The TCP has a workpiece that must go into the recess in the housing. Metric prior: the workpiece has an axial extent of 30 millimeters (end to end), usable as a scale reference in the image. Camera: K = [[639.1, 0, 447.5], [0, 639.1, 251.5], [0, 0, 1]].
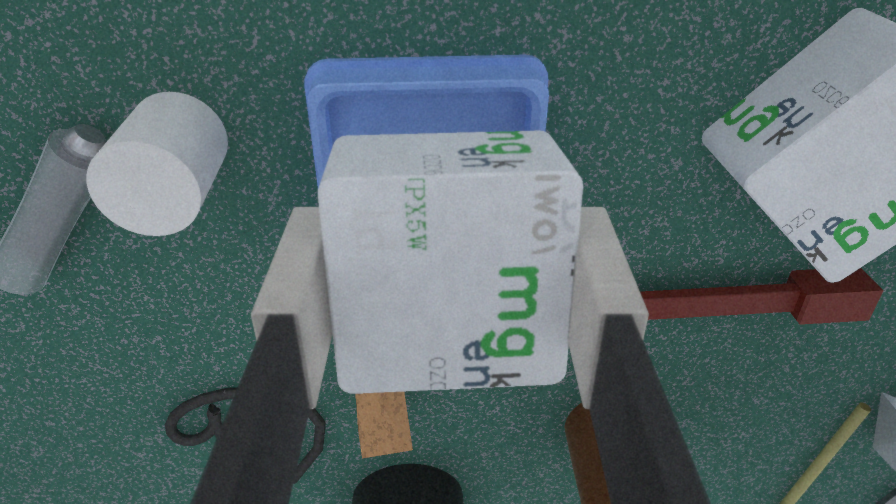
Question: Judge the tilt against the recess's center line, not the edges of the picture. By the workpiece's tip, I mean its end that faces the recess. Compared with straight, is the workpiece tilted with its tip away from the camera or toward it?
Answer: It's tilted with its tip away from the camera.
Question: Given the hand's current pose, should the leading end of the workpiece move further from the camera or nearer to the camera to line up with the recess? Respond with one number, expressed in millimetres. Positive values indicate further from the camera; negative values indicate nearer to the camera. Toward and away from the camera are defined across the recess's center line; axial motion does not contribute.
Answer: -0.5
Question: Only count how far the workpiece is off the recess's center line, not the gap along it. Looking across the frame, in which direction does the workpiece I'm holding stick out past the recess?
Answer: To the right.
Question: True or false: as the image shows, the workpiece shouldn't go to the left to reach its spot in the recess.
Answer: False
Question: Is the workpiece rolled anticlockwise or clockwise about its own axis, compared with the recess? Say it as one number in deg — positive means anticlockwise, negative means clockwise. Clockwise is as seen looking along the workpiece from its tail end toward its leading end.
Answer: 0
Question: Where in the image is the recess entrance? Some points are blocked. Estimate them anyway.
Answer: (430, 189)
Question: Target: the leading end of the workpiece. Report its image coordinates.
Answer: (444, 233)
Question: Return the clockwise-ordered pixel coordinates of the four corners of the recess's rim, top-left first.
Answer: (322, 99), (534, 93), (520, 263), (342, 270)
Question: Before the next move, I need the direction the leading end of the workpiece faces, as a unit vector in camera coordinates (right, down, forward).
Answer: [-0.06, -0.44, 0.89]
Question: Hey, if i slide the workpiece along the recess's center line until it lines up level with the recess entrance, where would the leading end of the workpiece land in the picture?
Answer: (439, 190)
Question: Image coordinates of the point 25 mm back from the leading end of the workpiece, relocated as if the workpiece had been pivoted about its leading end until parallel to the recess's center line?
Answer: (451, 295)
